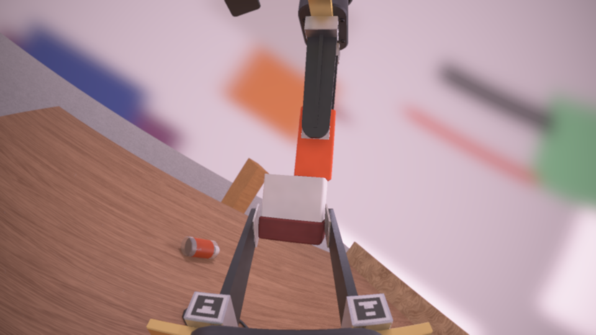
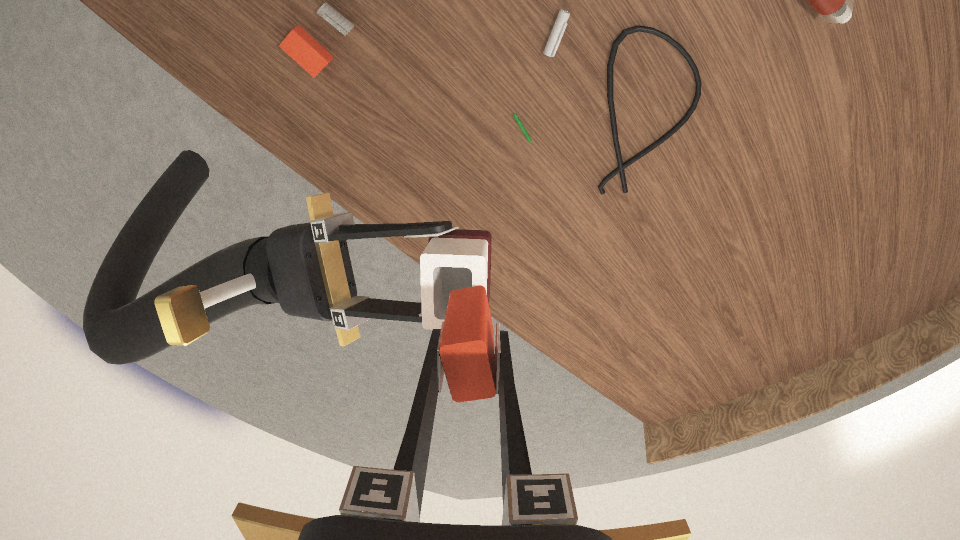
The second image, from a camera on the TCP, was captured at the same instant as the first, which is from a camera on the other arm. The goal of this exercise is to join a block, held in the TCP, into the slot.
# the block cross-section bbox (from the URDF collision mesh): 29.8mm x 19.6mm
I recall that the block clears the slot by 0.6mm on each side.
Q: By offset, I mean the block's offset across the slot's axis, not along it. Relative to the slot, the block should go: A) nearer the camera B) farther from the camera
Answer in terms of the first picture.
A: A
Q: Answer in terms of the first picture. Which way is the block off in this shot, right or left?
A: It's off to the right.
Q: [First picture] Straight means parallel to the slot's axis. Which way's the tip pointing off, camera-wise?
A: Toward the camera.
